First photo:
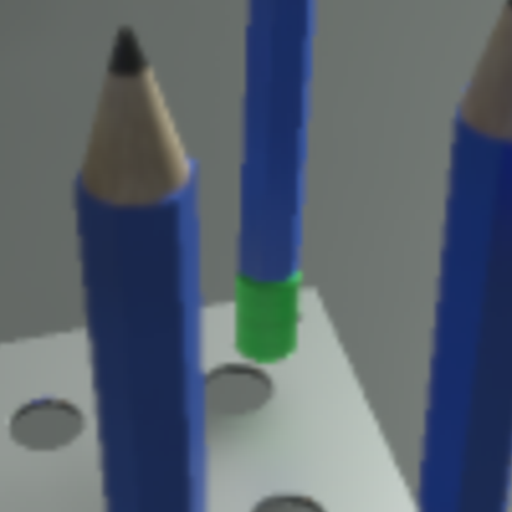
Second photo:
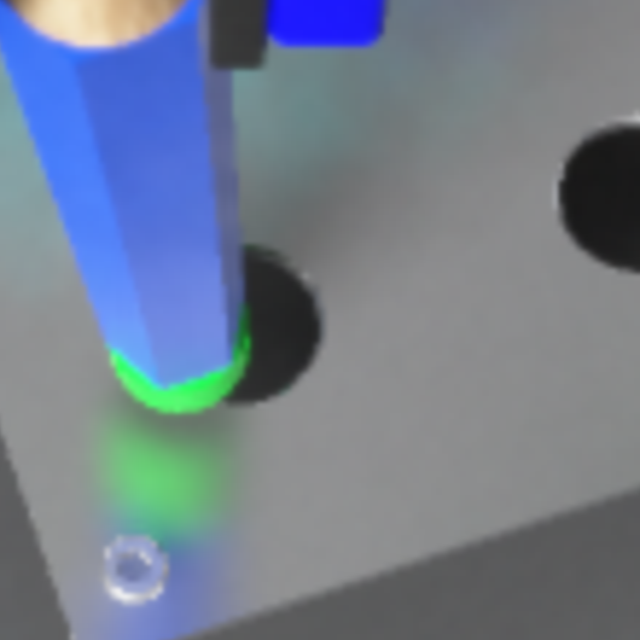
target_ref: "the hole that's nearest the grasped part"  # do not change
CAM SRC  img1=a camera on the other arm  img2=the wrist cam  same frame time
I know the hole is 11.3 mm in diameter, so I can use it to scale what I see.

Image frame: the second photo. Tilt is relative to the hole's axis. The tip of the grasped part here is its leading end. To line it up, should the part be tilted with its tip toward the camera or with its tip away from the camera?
Tilt it 12.7° with its tip toward the camera.
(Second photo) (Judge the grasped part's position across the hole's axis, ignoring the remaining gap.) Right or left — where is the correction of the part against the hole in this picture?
Right
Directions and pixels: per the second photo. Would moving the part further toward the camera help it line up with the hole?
No
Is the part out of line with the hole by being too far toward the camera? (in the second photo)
Yes
